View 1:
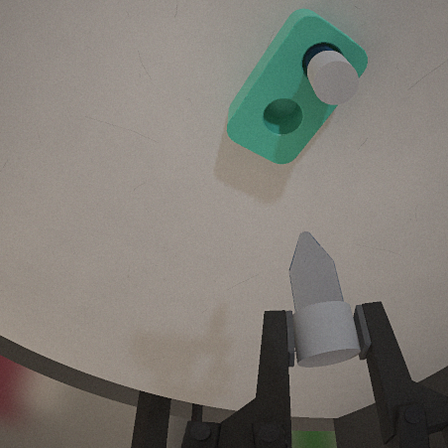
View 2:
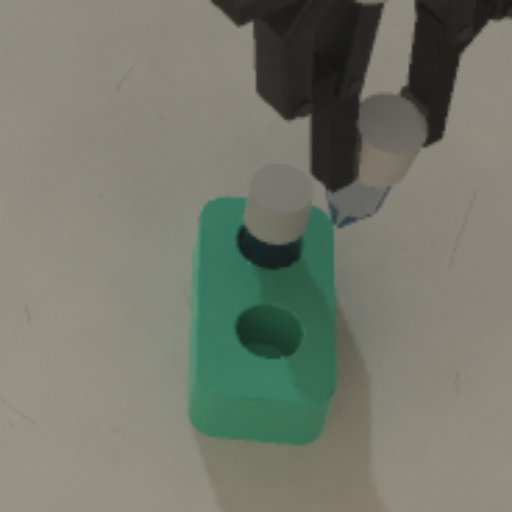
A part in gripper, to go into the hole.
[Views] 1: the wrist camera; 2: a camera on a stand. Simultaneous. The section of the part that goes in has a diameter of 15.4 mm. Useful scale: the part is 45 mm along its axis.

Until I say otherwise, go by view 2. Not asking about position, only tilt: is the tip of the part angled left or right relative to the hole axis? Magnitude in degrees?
8° left
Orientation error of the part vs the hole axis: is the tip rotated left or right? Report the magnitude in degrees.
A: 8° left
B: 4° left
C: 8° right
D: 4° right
A
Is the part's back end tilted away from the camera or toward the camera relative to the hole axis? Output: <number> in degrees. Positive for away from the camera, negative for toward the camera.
-4
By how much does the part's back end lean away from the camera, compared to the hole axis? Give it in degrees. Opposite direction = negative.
-4
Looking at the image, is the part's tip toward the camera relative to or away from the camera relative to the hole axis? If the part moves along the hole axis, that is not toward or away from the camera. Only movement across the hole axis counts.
toward
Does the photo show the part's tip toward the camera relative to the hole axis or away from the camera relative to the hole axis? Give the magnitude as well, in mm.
8.1 mm toward
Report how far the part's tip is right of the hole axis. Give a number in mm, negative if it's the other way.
11.1
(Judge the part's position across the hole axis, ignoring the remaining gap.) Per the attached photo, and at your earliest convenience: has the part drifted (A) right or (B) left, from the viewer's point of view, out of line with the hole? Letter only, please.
A
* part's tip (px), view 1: x=304, y=234
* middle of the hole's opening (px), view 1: x=283, y=117
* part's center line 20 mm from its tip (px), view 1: x=315, y=284
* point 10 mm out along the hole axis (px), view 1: x=285, y=127
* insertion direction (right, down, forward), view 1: [-0.01, -0.52, 0.85]
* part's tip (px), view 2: x=338, y=221
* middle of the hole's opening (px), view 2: x=269, y=330
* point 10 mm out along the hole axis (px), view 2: x=274, y=309
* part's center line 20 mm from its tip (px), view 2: x=361, y=179
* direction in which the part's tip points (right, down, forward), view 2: [-0.18, 0.54, 0.82]
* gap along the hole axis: 64.3 mm
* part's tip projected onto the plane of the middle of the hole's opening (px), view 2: x=301, y=361
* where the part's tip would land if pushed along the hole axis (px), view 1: x=286, y=141
